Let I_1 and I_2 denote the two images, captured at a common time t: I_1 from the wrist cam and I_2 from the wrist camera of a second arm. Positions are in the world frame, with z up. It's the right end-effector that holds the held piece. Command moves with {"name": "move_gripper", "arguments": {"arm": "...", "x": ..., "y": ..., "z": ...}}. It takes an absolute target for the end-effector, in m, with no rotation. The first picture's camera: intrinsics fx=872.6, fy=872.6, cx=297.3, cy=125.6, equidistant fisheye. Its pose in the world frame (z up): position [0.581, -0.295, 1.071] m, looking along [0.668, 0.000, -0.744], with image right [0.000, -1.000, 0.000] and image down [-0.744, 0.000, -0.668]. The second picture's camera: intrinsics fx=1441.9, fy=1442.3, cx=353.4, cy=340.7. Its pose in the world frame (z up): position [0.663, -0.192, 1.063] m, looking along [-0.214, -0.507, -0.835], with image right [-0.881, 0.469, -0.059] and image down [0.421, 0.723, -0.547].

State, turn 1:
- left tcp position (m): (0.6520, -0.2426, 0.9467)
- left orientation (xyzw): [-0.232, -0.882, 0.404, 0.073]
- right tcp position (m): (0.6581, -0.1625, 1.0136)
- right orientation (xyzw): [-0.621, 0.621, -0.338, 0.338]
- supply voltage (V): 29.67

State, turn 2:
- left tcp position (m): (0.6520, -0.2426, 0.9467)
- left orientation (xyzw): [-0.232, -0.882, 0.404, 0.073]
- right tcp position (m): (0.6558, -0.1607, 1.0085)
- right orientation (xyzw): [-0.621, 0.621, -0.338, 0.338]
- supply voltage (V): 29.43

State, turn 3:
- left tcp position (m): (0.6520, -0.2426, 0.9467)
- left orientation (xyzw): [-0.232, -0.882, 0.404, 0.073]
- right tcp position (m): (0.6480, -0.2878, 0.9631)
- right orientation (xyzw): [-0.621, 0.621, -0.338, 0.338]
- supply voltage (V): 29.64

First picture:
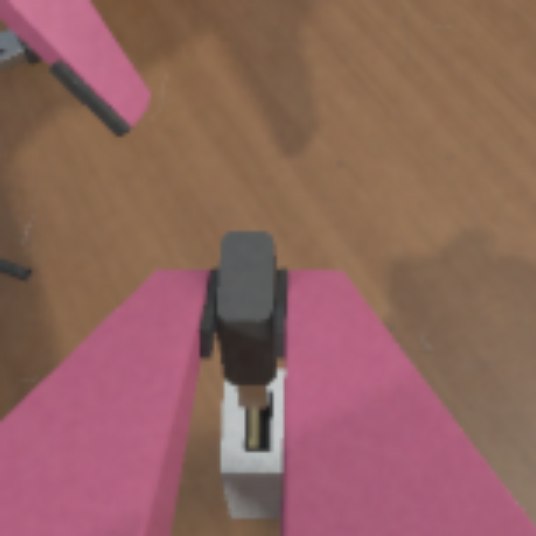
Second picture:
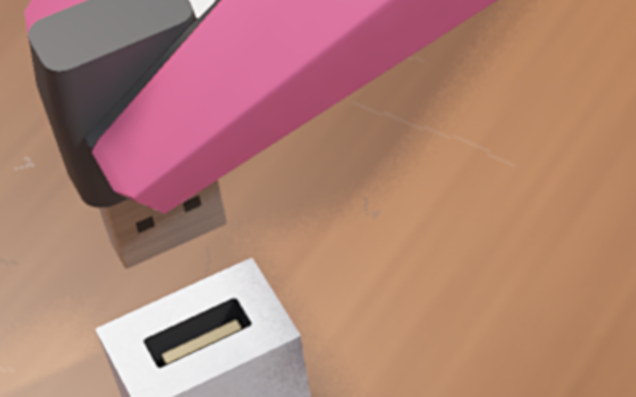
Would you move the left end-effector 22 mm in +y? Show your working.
Now at (0.6520, -0.2426, 0.9467)
Move by (0.0000, 0.0220, 0.0000)
x: 0.6520 + 0.0000 = 0.6520
y: -0.2426 + 0.0220 = -0.2206
z: 0.9467 + 0.0000 = 0.9467
Final answer: {"name": "move_gripper", "arguments": {"arm": "left", "x": 0.6520, "y": -0.2206, "z": 0.9467}}
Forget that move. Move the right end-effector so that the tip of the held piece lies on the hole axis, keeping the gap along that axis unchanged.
{"name": "move_gripper", "arguments": {"arm": "right", "x": 0.6478, "y": -0.2878, "z": 0.9631}}
